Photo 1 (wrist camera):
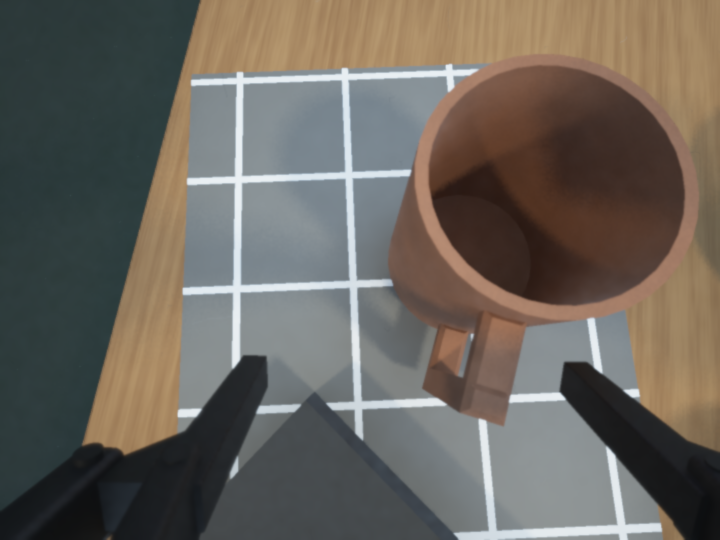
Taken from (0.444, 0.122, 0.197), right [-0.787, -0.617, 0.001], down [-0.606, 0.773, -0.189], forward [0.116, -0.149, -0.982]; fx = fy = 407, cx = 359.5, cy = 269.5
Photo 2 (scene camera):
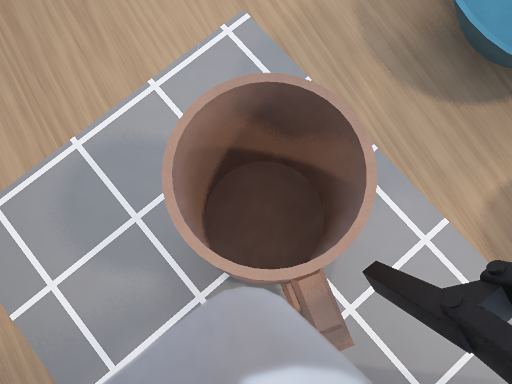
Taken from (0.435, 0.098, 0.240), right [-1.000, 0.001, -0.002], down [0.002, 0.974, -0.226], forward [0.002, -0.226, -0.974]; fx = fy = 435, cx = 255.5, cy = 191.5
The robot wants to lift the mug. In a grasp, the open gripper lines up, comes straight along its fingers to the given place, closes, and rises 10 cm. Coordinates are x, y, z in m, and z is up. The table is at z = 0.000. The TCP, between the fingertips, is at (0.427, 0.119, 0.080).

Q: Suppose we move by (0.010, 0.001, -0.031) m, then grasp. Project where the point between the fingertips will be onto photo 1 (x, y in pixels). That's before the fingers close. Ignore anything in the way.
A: (379, 353)

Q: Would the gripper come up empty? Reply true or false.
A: false

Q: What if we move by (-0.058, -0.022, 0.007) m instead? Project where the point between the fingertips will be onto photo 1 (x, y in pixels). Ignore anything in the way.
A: (653, 451)

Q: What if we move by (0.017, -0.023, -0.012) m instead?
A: (408, 282)

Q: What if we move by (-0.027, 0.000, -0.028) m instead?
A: (466, 419)
